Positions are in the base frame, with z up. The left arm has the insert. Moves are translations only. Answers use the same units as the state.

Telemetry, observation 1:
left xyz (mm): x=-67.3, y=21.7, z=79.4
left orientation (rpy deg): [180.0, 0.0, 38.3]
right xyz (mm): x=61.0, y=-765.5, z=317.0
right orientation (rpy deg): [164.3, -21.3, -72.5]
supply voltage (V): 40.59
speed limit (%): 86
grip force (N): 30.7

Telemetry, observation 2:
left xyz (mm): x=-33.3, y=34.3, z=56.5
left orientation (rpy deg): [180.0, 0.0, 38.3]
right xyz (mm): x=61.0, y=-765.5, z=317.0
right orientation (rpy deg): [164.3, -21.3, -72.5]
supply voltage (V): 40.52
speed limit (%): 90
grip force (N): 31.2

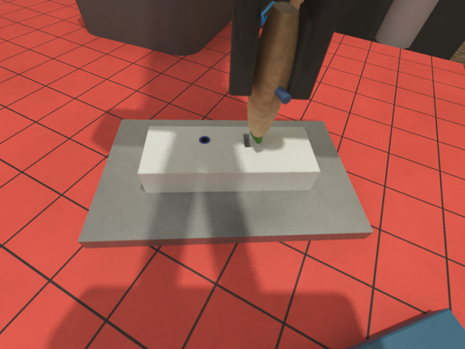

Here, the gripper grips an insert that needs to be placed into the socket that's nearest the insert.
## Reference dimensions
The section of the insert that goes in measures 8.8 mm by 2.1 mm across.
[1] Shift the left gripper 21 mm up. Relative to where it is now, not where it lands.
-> x=0.0, y=0.0, z=21.0
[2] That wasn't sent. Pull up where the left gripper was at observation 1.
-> x=-67.3, y=21.7, z=79.4
